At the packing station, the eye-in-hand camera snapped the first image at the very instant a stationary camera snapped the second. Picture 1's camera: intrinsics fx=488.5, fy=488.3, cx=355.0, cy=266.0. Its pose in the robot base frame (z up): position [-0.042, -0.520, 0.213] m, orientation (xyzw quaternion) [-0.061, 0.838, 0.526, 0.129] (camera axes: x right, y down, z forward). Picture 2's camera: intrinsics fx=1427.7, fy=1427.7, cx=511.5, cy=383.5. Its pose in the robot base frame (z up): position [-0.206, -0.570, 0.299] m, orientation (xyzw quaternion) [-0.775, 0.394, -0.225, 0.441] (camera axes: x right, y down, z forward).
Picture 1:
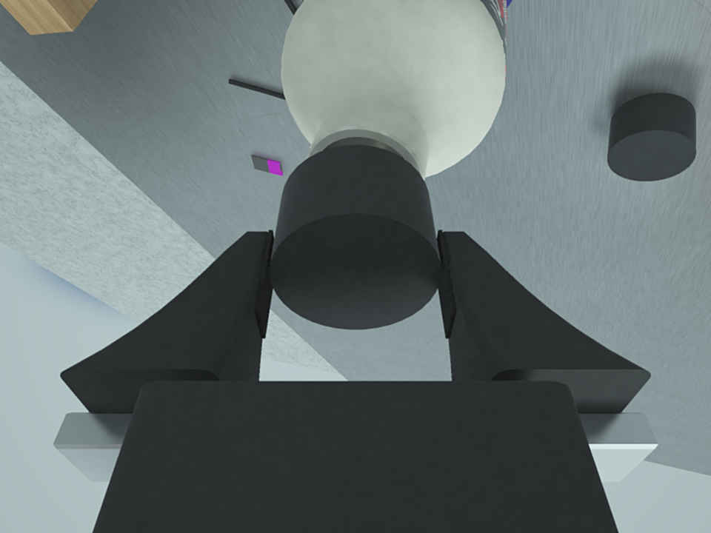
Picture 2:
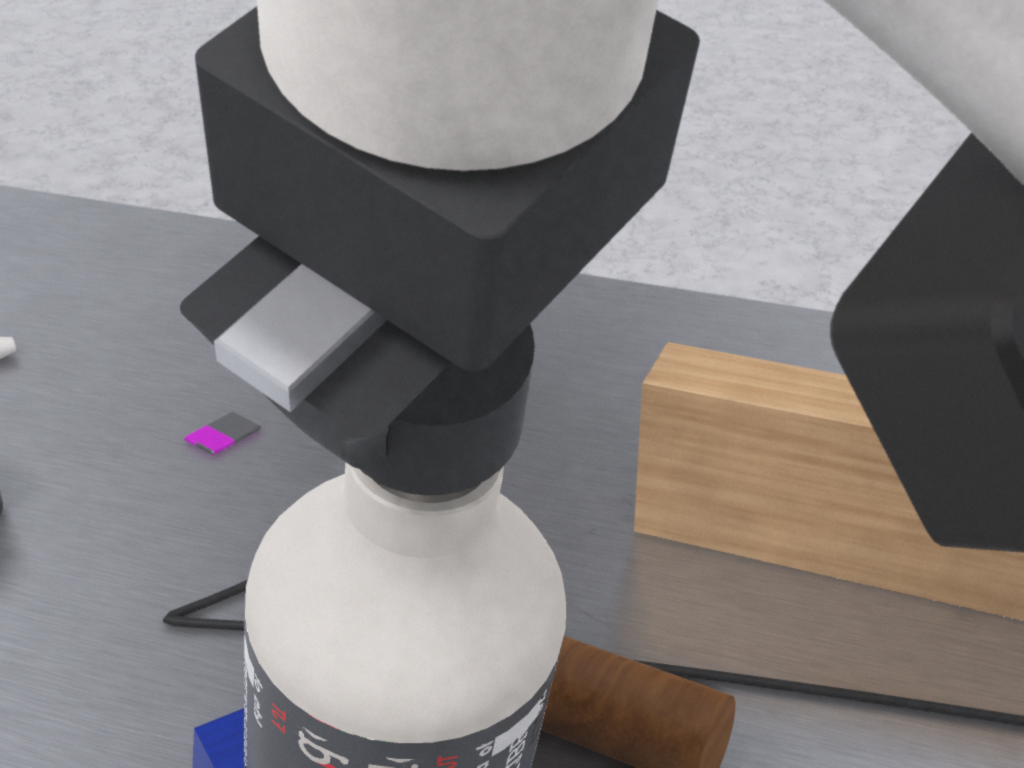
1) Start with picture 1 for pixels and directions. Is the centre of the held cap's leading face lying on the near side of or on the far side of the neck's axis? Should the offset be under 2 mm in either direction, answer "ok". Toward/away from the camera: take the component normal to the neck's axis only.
ok

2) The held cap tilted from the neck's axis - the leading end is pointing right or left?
left

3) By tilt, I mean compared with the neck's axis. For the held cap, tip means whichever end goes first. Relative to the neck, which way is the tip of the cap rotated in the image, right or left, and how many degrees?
Left, 10.0 degrees

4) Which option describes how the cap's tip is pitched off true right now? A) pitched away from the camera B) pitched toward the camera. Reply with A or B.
A

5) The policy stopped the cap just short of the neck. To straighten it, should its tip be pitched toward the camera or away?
Its tip should be pitched toward the camera.

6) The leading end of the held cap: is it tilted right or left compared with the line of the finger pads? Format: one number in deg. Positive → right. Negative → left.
0.0
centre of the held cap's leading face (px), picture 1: (355, 208)
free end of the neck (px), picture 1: (363, 178)
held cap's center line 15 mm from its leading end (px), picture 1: (355, 249)
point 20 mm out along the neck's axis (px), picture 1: (348, 232)
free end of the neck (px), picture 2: (426, 454)
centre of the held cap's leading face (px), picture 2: (428, 414)
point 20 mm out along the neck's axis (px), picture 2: (435, 383)
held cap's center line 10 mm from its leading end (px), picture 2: (430, 386)
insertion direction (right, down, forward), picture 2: [-0.13, 0.73, 0.67]
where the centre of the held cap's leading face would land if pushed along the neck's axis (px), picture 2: (424, 453)
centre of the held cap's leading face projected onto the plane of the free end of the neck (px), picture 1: (363, 180)

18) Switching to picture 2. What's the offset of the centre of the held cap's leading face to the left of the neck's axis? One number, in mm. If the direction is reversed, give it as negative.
0.5

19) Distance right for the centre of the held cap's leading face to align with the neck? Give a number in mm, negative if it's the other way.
0.5
